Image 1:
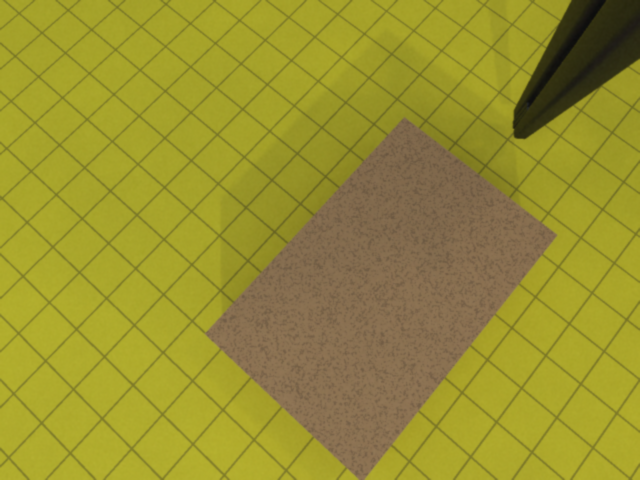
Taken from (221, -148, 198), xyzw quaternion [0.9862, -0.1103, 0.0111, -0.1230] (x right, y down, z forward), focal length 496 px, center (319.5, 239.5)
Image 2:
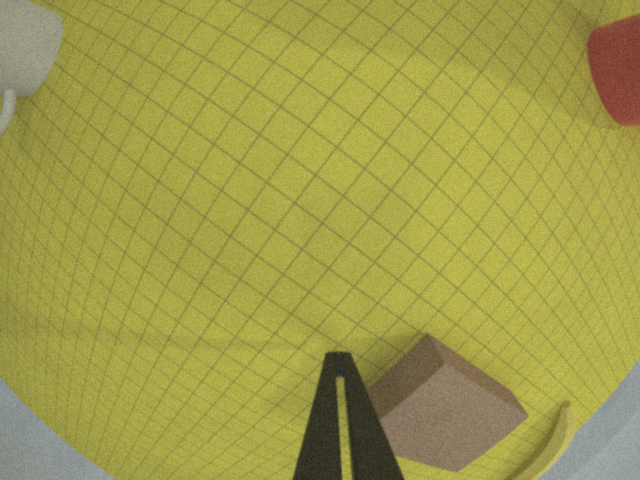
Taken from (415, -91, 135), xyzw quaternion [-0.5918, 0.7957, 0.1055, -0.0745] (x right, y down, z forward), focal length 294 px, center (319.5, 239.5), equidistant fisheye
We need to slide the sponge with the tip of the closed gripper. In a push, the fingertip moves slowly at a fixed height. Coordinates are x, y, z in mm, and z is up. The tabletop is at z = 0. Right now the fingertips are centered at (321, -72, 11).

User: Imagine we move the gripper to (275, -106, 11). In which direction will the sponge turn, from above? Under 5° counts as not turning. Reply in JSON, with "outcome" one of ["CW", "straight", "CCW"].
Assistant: {"outcome": "straight"}

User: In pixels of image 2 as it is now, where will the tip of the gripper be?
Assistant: (411, 395)

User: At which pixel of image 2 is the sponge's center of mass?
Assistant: (446, 415)

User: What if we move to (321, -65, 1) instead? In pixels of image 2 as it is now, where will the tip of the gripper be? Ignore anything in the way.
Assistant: (323, 348)

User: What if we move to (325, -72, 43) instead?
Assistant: (339, 393)

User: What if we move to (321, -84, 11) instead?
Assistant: (360, 349)
